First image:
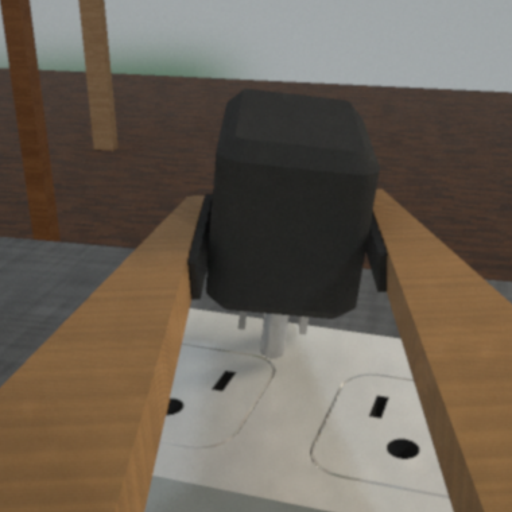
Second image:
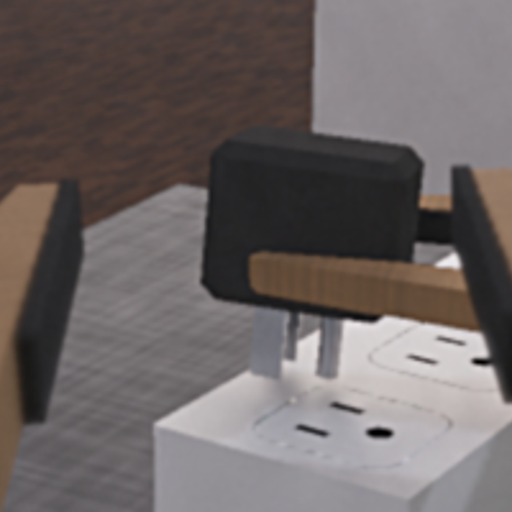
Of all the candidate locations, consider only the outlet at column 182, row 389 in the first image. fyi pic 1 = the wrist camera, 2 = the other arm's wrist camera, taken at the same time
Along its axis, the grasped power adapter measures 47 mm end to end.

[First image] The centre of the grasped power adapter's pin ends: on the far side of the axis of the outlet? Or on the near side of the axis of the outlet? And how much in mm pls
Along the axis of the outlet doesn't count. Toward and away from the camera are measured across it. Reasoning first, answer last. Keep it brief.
The first image: bottom at [272, 338], outlet at [182, 389]
The second image: bottom at [298, 372], outlet at [352, 425]
Let g be the gap along the axis, d the offset away from the first image's camera, and s the offset to the right in the first image
s ≈ 17.8 mm
In the first image it looks 8.7 mm out along the axis: 0.84 g + 0.53 d - 0.04 s = 8.7
In the second image it looks -11.3 mm across the axis (right is positive): -0.99 d + 0.13 s = -11.3
Solving: g = 2.5 mm, d = 13.8 mm
=> 13.8 mm to the far side
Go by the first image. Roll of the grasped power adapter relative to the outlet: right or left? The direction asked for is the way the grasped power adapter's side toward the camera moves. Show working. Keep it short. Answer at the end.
Across its bottom, its midline runs from [237, 335] to [306, 341]
Matched to the outlet, that would run from [239, 329] to [304, 346]
So it's rolled about 19° right
=> Right
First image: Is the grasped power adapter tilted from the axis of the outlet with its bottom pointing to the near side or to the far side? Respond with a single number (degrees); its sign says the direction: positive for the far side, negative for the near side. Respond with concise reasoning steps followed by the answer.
If it were straight, the grasped power adapter would be seen about 61° from end-on
It's seen about 58° from end-on
Its tail end leans 61 - 58 = 3° to the near side, so its bottom points to the far side
=> 3
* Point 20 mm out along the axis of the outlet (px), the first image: [175, 293]
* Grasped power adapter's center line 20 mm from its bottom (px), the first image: [282, 250]
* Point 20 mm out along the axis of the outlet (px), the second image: [356, 327]
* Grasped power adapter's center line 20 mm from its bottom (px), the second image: [307, 275]
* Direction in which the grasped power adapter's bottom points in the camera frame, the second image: [-0.10, 0.96, 0.27]
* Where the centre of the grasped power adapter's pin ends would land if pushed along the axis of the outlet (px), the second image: [297, 383]
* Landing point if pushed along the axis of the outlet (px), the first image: [272, 348]
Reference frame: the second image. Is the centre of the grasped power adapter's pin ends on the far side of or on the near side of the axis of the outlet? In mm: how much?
19.6 mm to the far side
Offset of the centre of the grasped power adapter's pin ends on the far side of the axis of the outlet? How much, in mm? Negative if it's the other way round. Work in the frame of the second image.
19.6
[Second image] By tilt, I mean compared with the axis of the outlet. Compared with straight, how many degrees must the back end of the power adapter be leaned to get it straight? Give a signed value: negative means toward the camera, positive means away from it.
-6°
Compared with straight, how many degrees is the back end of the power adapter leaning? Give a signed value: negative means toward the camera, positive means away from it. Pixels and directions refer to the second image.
+6°
